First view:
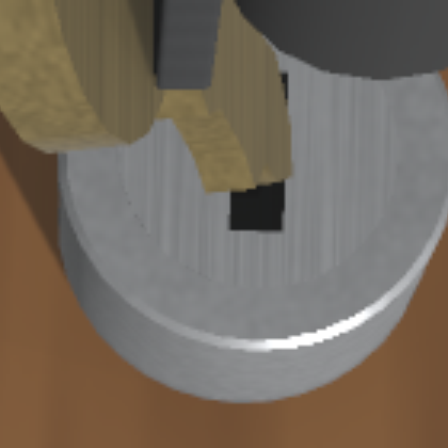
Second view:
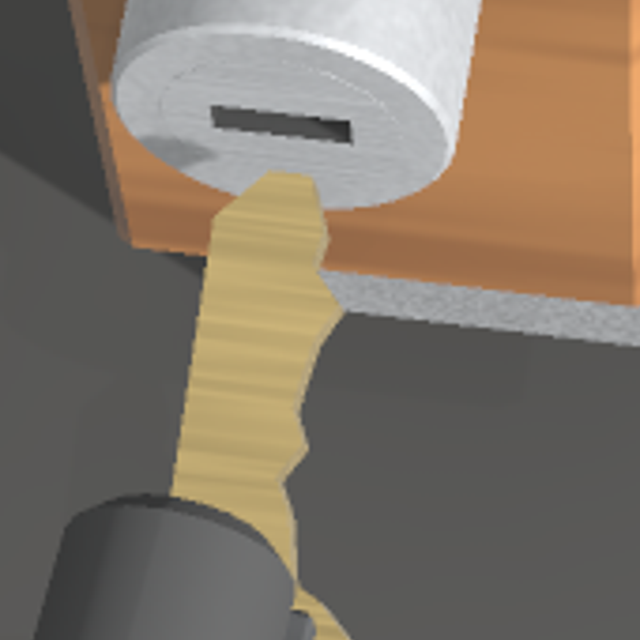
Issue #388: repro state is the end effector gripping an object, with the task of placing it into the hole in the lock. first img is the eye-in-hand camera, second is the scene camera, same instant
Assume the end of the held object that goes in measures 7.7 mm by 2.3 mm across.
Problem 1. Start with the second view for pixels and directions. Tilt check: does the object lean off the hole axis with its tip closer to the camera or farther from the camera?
closer

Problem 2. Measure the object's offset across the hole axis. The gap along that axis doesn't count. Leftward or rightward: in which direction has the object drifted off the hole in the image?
Rightward

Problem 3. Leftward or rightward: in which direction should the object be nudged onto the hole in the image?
Leftward

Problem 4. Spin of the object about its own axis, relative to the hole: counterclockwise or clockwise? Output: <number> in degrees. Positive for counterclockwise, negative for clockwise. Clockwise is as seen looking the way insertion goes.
2

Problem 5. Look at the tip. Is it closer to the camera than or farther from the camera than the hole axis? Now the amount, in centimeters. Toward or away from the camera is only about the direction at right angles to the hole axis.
0.05 cm closer

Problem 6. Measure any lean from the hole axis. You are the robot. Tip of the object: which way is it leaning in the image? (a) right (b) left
b

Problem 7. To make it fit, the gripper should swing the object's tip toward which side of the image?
Right
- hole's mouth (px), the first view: [258, 151]
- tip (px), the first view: [268, 155]
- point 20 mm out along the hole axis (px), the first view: [289, 11]
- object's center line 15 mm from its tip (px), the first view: [182, 49]
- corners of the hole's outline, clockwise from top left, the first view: [234, 70], [288, 72], [283, 232], [229, 230]
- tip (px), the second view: [293, 177]
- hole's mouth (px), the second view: [281, 124]
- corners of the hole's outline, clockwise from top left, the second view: [209, 103], [350, 120], [353, 144], [213, 127]
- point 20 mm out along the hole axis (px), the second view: [221, 438]
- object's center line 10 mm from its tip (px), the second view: [266, 351]
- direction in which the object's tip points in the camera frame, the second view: [0.14, -0.99, 0.08]
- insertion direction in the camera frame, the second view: [0.14, -0.91, 0.39]
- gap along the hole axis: 0.34 cm
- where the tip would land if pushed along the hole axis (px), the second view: [303, 124]
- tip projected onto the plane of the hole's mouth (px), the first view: [263, 176]
